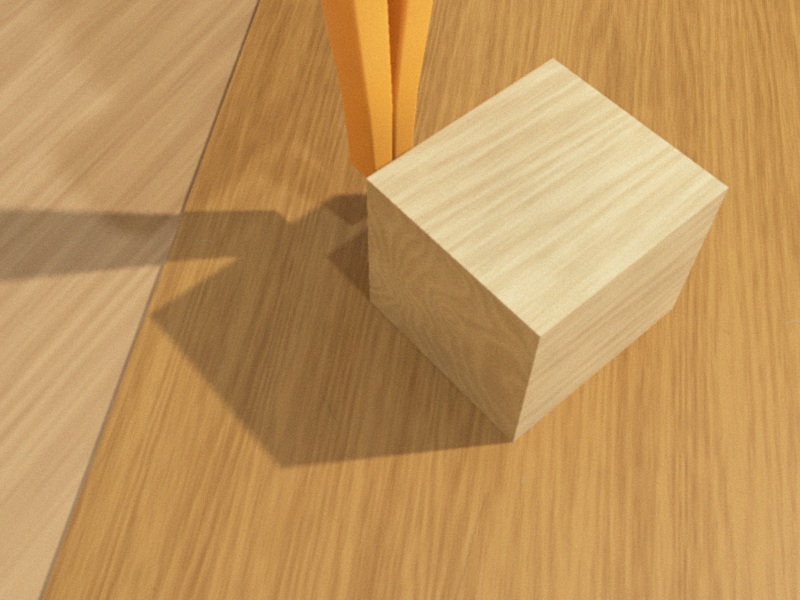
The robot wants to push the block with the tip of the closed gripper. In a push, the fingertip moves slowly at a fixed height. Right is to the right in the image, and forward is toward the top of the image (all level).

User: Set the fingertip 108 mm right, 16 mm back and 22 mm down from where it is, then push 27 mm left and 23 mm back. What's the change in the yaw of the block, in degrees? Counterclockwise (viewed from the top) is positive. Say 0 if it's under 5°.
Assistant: -20
